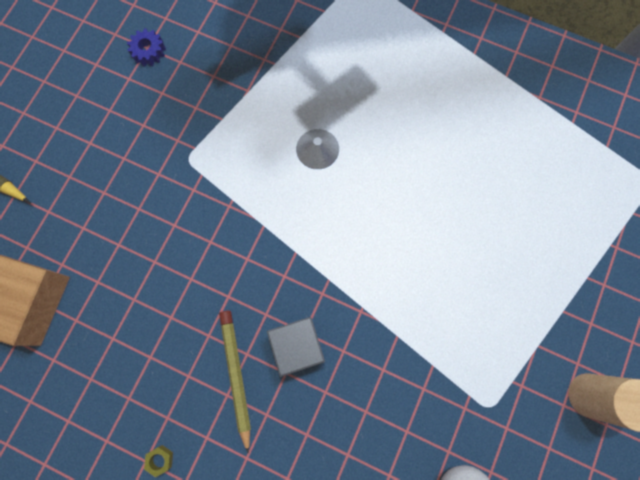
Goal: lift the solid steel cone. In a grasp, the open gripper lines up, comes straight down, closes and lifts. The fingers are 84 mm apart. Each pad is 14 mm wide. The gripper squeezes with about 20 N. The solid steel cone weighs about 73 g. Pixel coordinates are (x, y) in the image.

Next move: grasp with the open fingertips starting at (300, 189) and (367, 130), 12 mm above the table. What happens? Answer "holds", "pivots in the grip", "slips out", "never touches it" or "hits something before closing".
never touches it
